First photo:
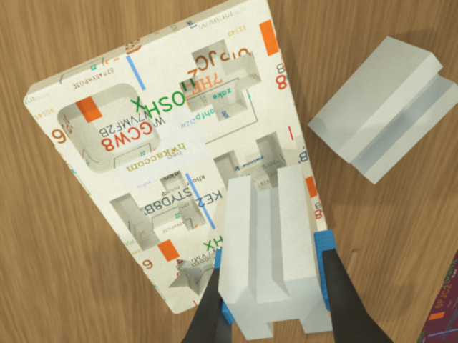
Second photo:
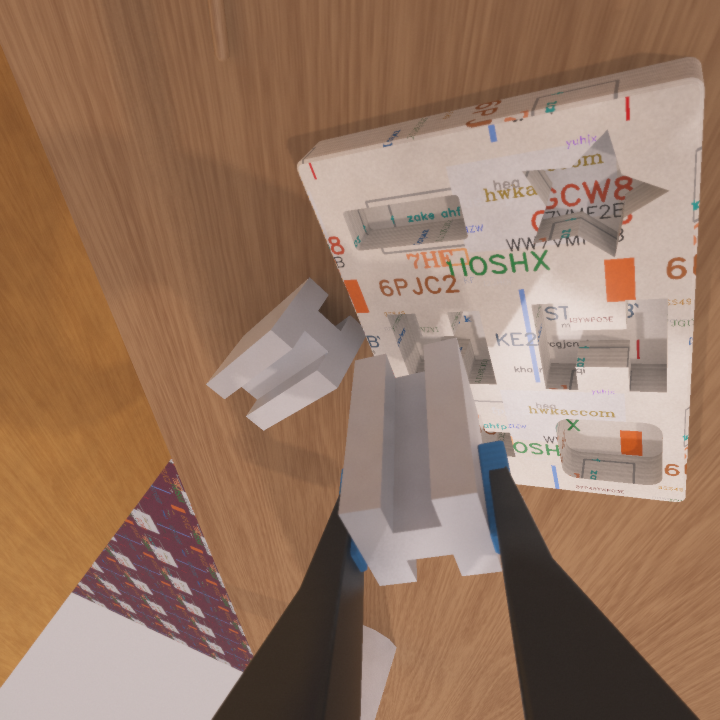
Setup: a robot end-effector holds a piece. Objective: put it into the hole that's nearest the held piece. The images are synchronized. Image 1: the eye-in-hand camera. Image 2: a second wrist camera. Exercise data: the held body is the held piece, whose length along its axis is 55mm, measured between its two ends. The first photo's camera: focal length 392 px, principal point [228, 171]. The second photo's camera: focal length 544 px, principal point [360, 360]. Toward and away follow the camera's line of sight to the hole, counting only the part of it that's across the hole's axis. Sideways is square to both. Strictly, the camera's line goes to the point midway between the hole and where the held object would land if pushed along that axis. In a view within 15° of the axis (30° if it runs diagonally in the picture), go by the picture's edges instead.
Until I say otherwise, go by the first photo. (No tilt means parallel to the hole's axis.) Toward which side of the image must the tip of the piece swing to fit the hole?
Left
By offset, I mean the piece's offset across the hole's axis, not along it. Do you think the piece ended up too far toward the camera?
No
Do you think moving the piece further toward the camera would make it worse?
No
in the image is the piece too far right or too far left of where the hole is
too far right
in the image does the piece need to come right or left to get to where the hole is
left
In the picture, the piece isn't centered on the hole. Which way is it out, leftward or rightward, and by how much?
Rightward, 1.0 mm
